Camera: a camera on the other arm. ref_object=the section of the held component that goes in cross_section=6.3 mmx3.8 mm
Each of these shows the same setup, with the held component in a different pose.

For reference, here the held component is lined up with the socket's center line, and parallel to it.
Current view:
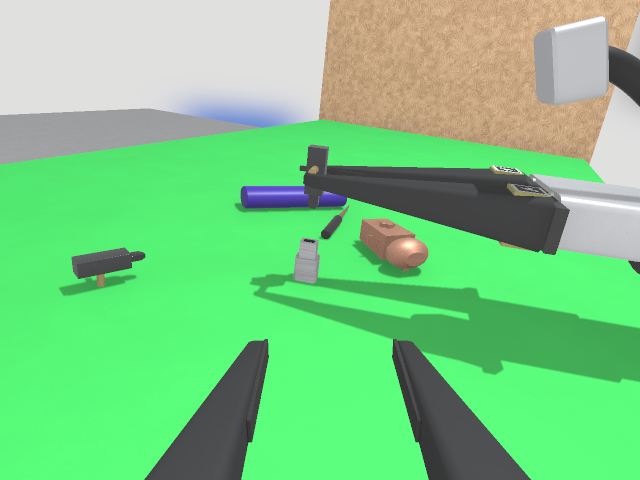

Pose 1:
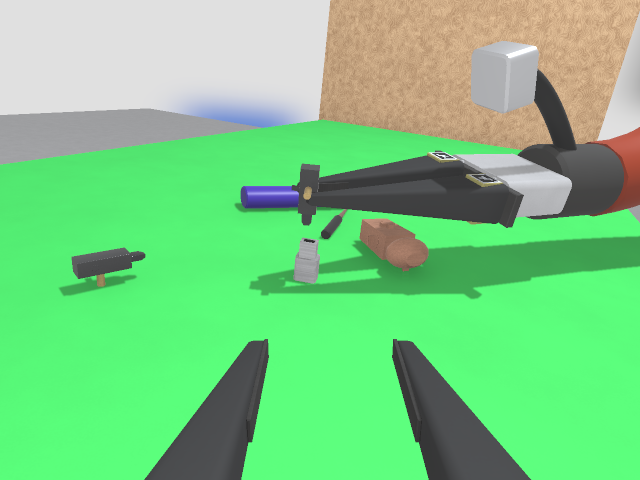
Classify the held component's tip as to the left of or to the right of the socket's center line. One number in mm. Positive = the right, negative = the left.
-3.0

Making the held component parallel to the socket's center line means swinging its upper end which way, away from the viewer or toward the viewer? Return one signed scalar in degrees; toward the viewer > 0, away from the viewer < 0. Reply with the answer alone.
-8.0

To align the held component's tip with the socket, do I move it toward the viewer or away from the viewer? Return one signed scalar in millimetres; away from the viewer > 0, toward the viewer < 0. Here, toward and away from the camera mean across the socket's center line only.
1.4

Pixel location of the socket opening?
[309, 240]

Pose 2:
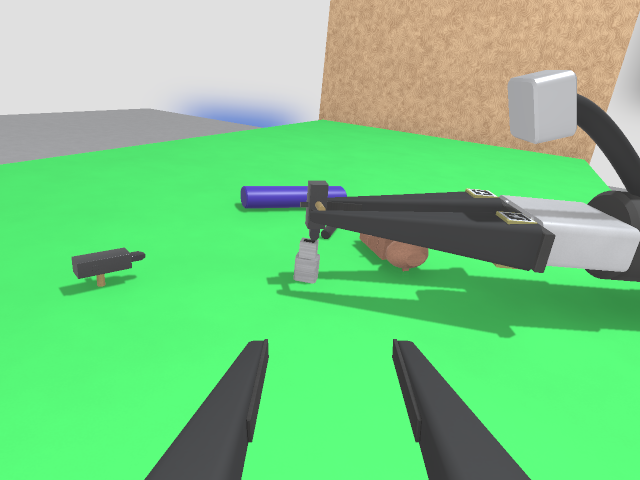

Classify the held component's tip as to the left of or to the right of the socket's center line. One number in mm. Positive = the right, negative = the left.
2.7

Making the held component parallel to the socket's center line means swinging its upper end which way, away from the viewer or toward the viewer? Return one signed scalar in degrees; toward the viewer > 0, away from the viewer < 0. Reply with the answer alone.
-1.8

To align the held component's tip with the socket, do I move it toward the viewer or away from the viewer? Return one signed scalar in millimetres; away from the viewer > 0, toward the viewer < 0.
-1.9

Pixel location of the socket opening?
[309, 240]

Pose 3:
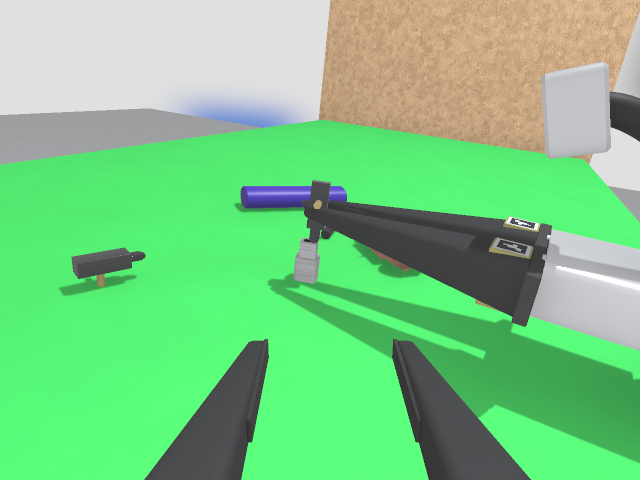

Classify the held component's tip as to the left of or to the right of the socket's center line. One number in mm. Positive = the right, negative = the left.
2.8

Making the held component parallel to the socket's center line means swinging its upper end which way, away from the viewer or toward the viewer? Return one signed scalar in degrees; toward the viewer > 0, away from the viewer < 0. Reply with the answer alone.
7.4

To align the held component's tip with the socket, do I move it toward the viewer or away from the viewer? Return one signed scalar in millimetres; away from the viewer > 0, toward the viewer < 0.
6.5

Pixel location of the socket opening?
[309, 240]

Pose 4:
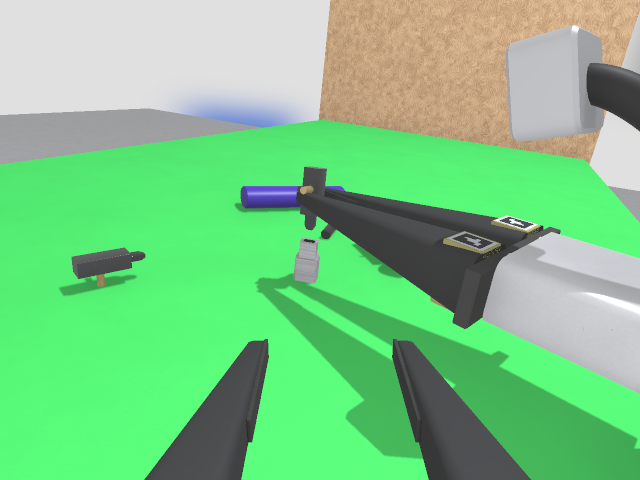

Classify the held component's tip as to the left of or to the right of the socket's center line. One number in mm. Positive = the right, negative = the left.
-0.6

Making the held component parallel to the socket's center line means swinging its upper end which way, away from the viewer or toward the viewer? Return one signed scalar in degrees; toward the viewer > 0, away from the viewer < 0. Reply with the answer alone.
7.0

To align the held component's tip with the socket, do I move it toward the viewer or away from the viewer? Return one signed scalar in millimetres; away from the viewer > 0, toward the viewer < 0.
6.2

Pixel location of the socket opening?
[309, 240]

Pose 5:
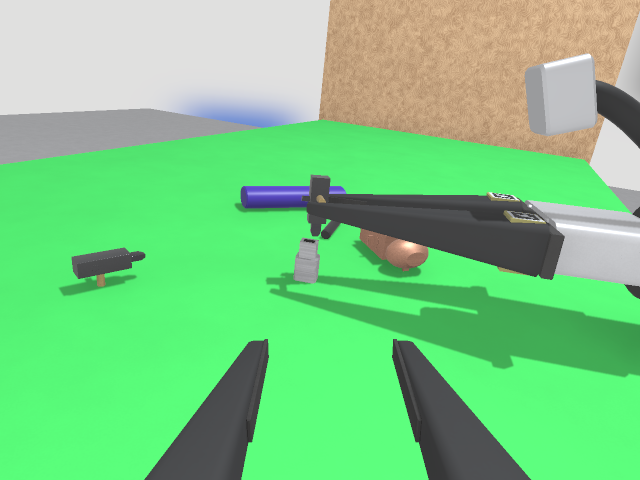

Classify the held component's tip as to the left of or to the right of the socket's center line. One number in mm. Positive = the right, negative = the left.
3.2

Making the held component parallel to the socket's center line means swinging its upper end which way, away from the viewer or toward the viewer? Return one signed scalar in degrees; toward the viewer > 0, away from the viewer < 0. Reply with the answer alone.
2.9

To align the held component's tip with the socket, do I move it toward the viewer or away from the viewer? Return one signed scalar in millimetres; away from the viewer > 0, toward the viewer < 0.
0.9

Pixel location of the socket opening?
[309, 240]

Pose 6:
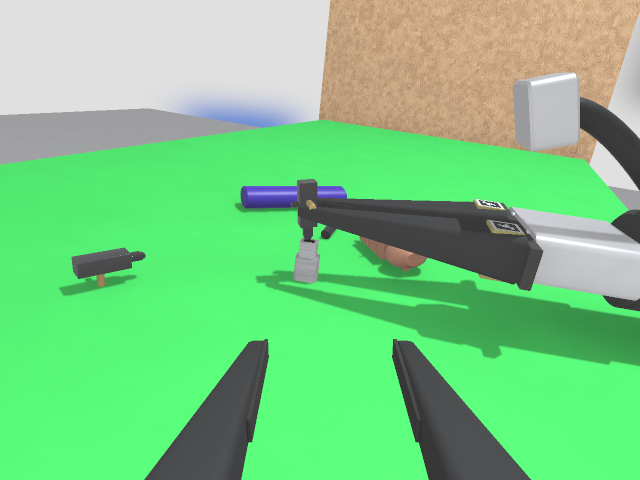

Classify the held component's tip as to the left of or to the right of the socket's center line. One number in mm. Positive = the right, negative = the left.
-1.2

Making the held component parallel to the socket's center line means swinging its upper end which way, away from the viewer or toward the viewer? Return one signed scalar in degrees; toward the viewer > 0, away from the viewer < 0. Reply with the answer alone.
-0.9

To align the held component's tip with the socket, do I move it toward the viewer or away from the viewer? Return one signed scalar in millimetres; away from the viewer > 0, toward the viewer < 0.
-2.2

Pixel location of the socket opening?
[309, 240]

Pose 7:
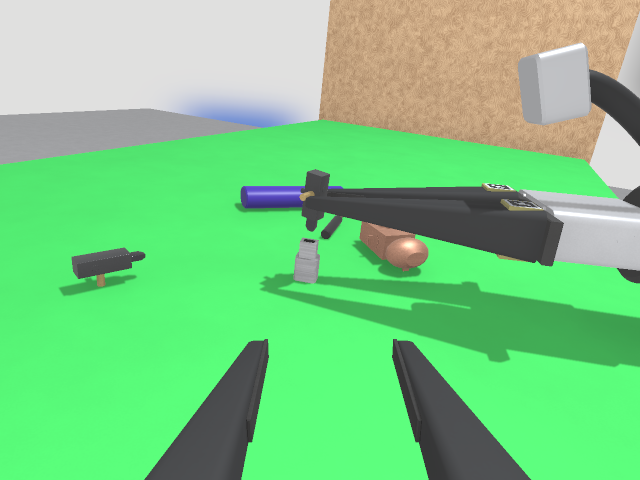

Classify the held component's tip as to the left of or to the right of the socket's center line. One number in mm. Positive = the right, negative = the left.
0.0

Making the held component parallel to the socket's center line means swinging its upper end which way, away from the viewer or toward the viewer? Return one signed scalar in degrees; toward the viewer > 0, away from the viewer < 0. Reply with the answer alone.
-3.9

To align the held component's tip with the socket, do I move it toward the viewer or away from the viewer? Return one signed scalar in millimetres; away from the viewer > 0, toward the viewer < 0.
0.0

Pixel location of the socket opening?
[309, 240]
